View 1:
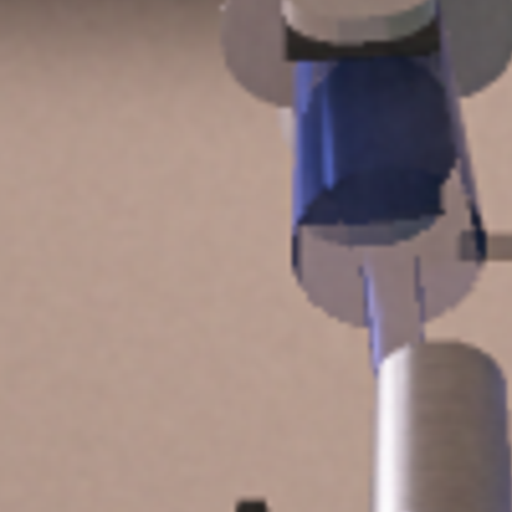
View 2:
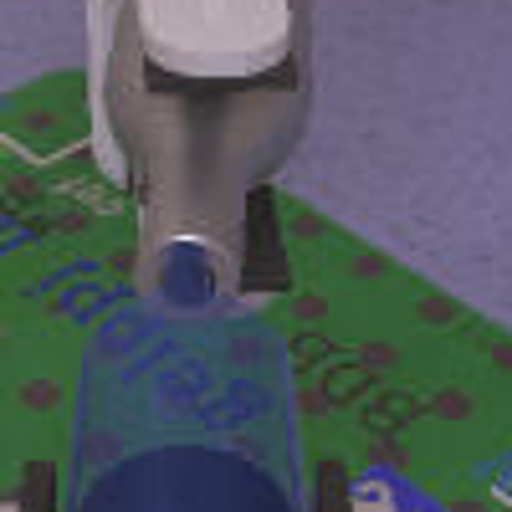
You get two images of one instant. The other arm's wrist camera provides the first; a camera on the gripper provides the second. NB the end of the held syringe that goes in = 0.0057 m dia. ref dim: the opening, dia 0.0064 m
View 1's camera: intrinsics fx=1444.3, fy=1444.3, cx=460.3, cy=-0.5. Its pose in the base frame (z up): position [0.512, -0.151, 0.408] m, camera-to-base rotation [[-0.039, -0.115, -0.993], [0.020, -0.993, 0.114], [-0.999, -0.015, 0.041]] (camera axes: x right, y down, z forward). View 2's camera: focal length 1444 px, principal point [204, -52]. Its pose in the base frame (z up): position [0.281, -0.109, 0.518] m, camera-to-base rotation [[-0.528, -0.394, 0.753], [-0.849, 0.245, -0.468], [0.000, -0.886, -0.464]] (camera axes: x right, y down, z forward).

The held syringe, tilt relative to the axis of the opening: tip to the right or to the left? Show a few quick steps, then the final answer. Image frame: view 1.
Tip at [400, 384]
50 mm back along its center line: [377, 108]
If it were straight, that would be at [405, 81]
The difference has a component of 27.8 px to the left
At about 8.48 px/mm, that's 27.8 / 8.48 = 3.3 mm
Its tail end leans asin(3.3 / 50) = 4° that way, so its tip points to the right
Answer: right

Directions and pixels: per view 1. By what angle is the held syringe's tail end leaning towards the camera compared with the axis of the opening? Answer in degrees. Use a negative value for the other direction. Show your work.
Tip at [400, 384]
50 mm back along its center line: [377, 108]
If it were straight, that would be at [405, 81]
The difference has a component of 25.2 px further from the camera
At about 7.18 px/mm, that's 25.2 / 7.18 = 3.5 mm
Its tail end leans asin(3.5 / 50) = 4° that way, so its tip points nearer to the camera
Answer: -4

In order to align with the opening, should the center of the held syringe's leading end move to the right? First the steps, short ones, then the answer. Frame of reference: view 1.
Tip at [400, 384], opening at [439, 387]
Gap along the axis ≈ 0.4 mm
Pushed straight in, it lands at [400, 387]
Its miss has a component of 39.6 px to the left
Scale that way ≈ 11.5 px/mm
Offset = 39.6 / 11.5 = 3.4 mm
Answer: yes

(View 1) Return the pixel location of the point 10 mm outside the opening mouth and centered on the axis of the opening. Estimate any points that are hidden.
[438, 310]

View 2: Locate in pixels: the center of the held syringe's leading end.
[185, 258]

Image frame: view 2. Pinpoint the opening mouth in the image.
[186, 283]

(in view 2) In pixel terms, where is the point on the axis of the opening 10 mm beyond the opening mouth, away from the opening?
[179, 344]

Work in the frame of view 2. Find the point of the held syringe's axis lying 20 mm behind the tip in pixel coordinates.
[185, 375]

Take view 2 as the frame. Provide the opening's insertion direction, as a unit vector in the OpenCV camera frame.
[0.06, -0.40, 0.91]

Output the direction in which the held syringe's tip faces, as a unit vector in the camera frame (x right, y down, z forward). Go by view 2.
[-0.01, -0.34, 0.94]

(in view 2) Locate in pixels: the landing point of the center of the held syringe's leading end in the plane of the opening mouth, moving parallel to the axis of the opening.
[185, 256]
